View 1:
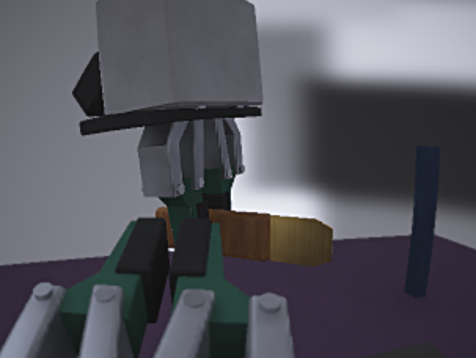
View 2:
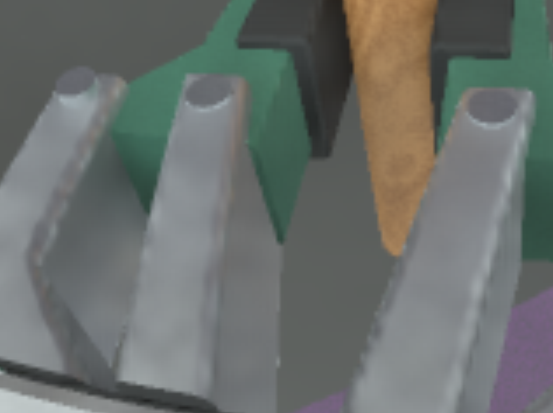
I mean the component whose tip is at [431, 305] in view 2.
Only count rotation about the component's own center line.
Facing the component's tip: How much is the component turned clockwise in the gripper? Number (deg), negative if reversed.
+6.4
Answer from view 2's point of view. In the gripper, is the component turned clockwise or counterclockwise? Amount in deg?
6.4° counterclockwise
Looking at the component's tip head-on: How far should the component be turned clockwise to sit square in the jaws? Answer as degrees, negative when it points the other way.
-6.4
